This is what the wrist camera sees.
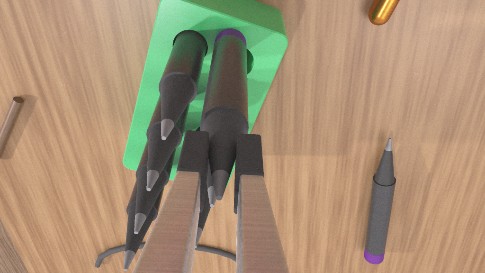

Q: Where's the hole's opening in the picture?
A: (236, 62)
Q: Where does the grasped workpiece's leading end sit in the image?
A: (230, 43)
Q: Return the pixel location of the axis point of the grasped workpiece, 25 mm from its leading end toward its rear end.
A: (229, 61)
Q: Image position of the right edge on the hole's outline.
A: (253, 63)
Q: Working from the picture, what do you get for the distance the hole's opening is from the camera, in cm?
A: 21.9 cm
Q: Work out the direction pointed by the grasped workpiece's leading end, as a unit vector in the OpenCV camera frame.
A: [0.00, -0.52, 0.86]
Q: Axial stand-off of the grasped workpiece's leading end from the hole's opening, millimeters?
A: 0.6 mm
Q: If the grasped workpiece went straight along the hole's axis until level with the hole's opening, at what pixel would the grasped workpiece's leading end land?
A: (230, 43)
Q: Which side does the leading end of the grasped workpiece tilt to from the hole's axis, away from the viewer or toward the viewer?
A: away
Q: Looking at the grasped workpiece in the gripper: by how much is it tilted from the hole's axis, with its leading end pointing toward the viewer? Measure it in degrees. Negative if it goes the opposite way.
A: -3
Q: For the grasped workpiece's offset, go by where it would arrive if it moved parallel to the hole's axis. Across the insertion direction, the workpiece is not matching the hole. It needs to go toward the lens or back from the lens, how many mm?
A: Back from the lens, 10.0 mm.
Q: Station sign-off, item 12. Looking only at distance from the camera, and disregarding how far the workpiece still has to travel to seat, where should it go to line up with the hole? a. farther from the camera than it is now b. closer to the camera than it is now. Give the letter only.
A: a
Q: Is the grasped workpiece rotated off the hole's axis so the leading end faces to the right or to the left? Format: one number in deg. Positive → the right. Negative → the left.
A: 0
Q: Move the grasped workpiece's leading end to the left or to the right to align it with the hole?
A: right
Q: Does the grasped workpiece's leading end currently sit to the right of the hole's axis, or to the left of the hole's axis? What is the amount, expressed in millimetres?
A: 3.8 mm left
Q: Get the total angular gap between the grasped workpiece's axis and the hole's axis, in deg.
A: 3
